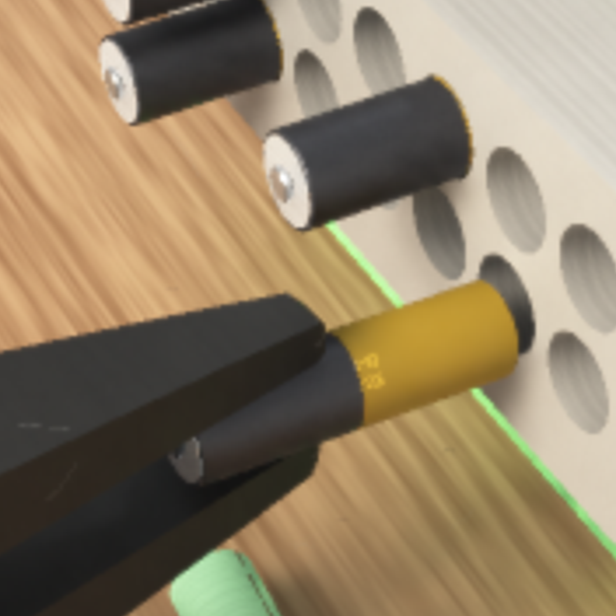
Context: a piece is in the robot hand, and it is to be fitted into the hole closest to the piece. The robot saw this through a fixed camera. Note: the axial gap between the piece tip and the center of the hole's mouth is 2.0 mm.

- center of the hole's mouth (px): (506, 304)
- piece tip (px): (493, 328)
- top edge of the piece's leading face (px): (476, 280)
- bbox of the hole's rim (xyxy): [478, 253, 535, 354]
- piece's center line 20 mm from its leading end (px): (371, 370)
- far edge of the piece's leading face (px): (471, 336)
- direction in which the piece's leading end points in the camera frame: [0.87, -0.35, 0.36]
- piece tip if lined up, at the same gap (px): (494, 308)
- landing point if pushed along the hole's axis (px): (505, 323)

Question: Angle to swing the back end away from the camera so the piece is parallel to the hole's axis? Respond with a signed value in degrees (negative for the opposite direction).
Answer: 2

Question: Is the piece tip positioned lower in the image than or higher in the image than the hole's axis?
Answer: lower

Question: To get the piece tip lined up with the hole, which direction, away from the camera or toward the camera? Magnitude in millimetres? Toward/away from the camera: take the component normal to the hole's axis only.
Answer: 2.5 mm toward

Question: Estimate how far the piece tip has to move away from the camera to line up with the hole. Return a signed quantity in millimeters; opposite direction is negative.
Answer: -2.5
